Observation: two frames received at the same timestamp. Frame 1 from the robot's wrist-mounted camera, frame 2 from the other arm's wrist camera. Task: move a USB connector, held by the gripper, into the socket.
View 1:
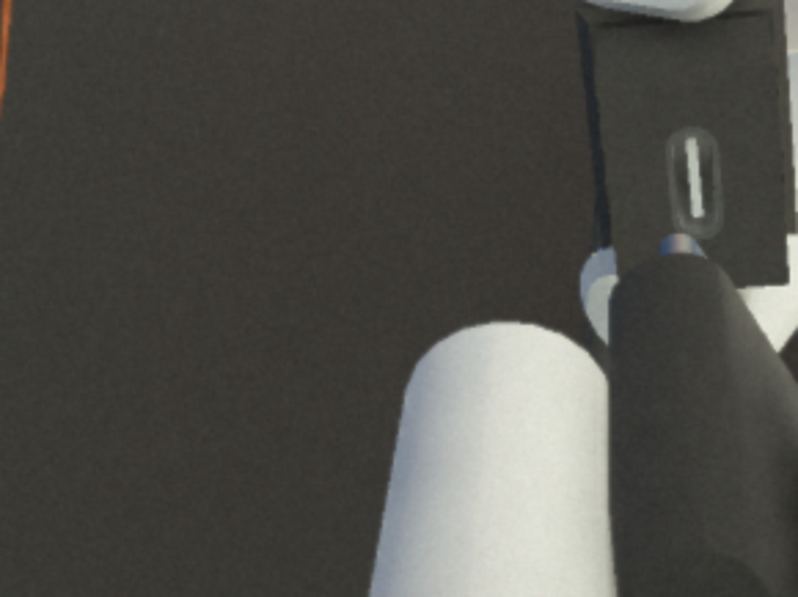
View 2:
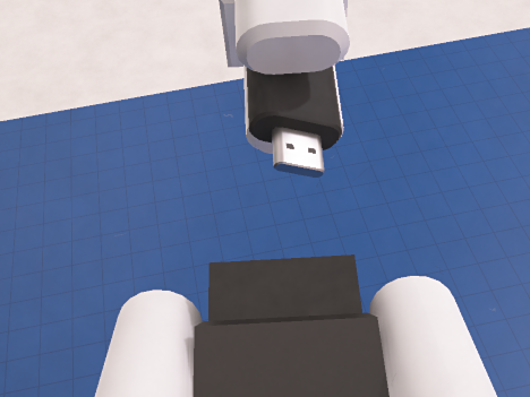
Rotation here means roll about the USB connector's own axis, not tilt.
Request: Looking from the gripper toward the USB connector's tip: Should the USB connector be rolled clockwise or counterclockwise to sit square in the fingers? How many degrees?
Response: Clockwise, 24 degrees

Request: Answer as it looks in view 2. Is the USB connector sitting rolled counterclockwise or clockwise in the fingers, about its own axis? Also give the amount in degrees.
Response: Clockwise, 24 degrees
